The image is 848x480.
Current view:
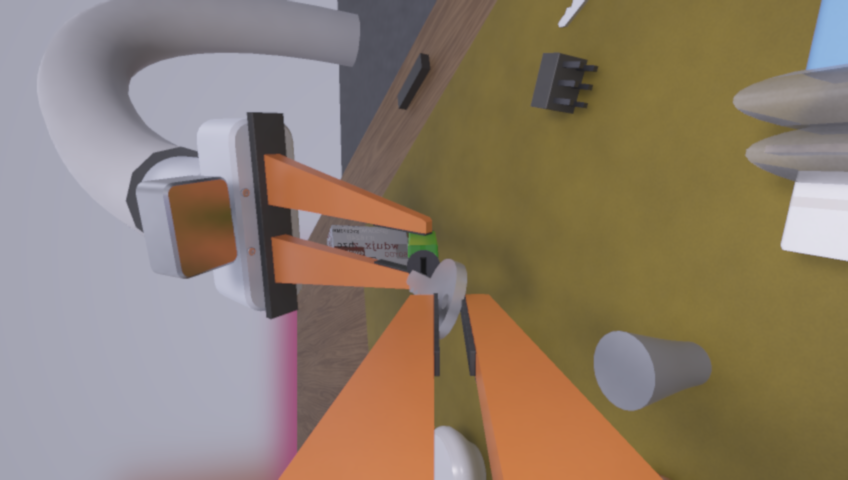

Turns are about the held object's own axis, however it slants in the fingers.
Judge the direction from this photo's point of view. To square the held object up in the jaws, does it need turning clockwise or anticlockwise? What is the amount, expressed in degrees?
21° anticlockwise
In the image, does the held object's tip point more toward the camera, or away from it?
Away
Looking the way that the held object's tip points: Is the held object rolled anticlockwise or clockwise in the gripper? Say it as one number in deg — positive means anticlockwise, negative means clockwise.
-21
